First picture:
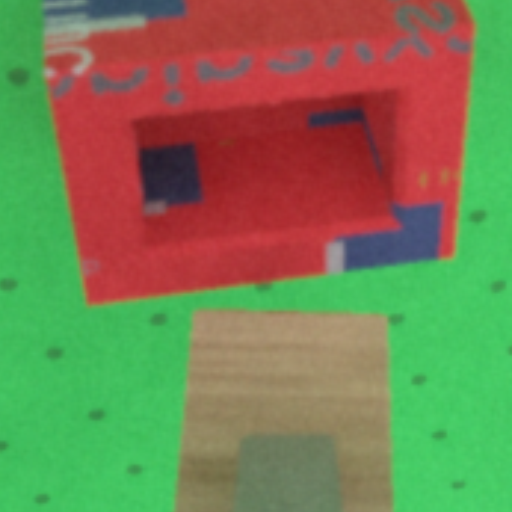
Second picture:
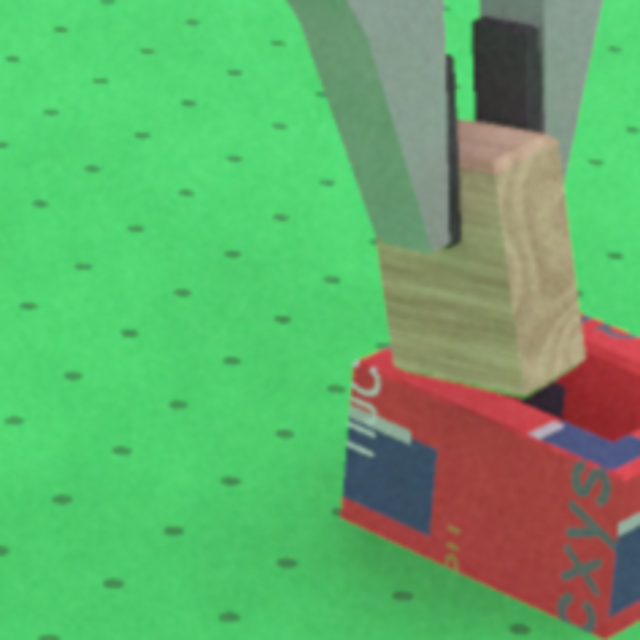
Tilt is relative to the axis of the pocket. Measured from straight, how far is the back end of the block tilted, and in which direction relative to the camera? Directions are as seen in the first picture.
5°, away from the camera

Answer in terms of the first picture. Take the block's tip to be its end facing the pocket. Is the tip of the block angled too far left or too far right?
Too far right

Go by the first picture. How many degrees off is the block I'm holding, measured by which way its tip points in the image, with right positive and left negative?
11°

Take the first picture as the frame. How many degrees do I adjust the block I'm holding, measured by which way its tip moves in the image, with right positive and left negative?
-11°

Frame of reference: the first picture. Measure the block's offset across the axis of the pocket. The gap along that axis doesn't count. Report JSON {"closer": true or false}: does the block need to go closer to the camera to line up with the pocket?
{"closer": true}

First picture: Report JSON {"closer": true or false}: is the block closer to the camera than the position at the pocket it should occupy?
{"closer": false}
